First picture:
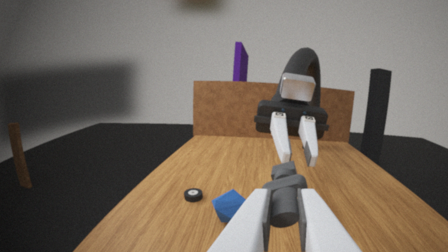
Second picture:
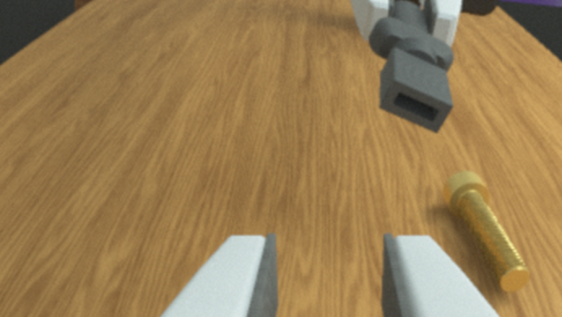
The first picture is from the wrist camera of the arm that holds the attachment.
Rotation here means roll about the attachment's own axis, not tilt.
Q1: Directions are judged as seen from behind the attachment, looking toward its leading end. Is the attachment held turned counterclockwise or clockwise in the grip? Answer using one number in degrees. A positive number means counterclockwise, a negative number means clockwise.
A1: 16
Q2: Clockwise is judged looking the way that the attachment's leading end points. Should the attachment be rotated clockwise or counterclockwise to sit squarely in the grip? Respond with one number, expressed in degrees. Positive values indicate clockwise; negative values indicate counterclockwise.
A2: 16
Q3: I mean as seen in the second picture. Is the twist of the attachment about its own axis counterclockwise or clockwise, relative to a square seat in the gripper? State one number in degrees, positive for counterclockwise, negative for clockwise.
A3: -16
